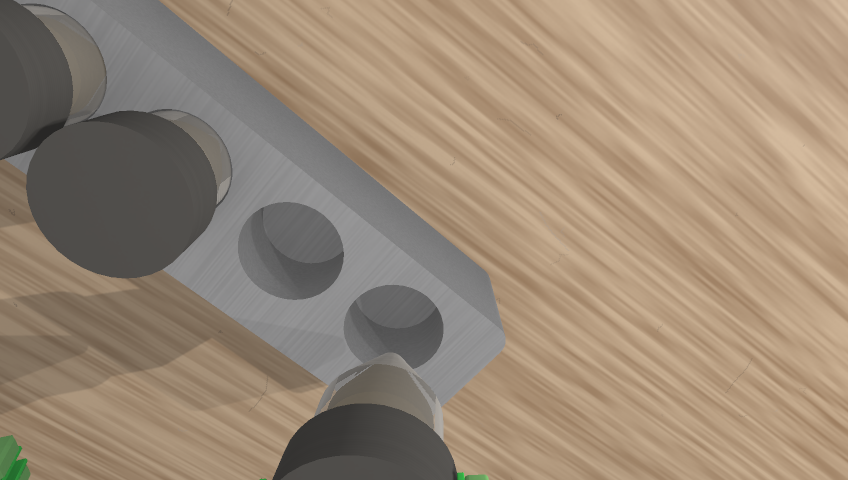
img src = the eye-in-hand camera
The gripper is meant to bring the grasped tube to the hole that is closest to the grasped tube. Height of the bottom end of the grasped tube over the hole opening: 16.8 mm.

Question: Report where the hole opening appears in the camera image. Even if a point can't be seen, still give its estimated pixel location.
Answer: (393, 330)

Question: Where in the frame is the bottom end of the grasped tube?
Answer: (391, 364)

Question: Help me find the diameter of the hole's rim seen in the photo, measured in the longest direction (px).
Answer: 100

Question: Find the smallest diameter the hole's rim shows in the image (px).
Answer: 87

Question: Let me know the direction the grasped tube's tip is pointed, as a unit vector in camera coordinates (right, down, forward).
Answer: [0.04, -0.28, 0.96]

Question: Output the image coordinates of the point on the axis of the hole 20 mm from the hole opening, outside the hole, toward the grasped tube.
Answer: (390, 368)

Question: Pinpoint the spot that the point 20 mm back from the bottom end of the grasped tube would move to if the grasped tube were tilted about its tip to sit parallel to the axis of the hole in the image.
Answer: (386, 411)

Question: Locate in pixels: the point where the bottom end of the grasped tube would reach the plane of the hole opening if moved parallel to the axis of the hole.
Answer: (393, 332)

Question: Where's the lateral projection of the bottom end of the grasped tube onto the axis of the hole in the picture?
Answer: (390, 361)

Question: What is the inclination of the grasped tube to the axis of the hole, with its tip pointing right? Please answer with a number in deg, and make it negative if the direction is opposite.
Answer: 2.9

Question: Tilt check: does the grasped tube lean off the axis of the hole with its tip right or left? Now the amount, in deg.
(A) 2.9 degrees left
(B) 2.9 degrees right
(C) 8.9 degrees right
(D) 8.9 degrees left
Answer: B

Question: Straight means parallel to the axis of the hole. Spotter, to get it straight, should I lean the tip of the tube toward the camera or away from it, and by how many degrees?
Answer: Toward the camera, 4.3°

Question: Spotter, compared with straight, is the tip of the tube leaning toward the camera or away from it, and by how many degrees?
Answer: Away from the camera, 4.3°
